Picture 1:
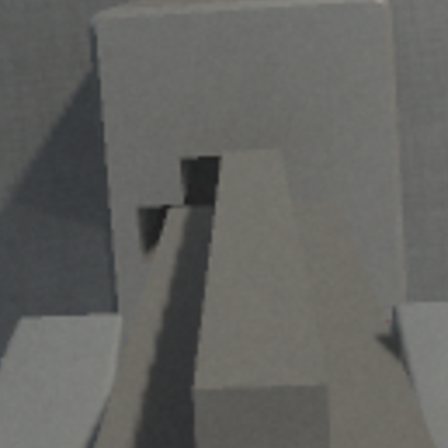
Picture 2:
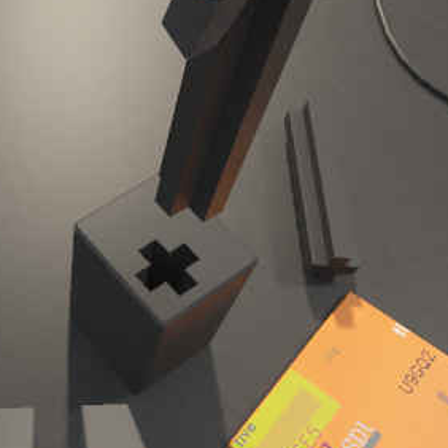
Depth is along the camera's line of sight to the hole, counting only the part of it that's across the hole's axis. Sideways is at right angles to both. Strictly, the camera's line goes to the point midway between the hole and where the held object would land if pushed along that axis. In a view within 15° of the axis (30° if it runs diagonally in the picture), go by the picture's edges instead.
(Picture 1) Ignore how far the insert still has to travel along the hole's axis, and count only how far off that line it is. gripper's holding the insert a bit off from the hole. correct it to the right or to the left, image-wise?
to the left
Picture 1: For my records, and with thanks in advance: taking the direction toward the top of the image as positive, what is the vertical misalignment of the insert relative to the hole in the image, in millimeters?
+6.2 mm
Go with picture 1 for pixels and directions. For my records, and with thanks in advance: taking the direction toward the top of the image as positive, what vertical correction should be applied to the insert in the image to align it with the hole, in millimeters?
-6.2 mm
